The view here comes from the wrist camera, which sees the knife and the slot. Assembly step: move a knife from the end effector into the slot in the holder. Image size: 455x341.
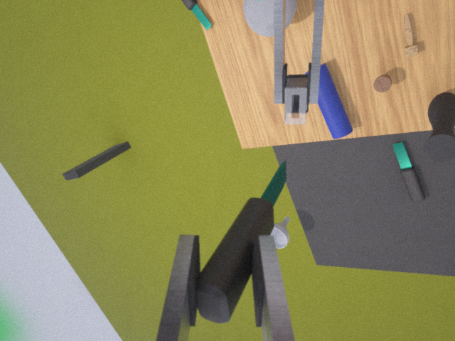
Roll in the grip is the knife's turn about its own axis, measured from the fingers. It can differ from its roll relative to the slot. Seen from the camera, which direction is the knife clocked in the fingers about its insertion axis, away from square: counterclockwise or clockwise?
counterclockwise
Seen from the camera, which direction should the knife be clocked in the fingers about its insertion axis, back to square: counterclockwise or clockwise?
clockwise
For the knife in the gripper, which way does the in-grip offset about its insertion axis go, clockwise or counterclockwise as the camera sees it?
counterclockwise
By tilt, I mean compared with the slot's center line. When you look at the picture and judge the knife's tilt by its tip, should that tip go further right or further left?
The tip should go further left.
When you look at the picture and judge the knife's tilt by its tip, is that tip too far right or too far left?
The tip is too far right.
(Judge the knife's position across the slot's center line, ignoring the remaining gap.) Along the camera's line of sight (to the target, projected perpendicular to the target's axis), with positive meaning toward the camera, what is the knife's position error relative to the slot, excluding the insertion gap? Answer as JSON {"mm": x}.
{"mm": -16.2}
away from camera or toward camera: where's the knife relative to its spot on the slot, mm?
away from camera, 16.2 mm
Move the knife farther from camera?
No
